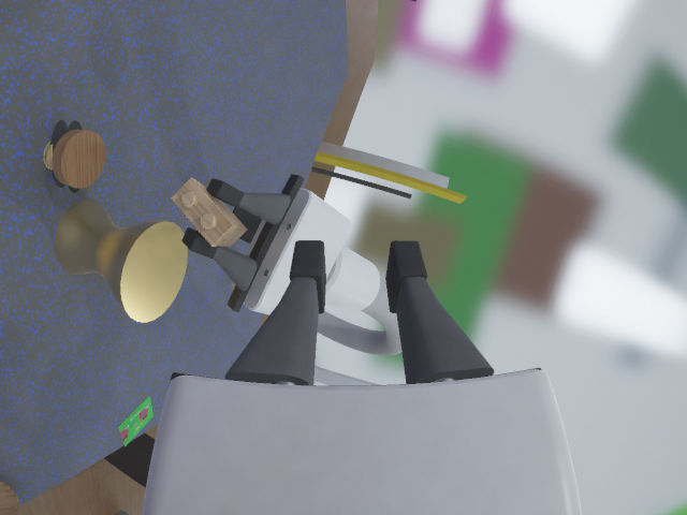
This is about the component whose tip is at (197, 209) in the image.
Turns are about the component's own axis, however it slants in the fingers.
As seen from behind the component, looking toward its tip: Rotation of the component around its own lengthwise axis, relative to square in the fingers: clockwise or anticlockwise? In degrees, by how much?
Anticlockwise, 20 degrees
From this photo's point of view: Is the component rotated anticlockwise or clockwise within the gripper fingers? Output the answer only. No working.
Clockwise
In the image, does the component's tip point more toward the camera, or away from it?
Toward
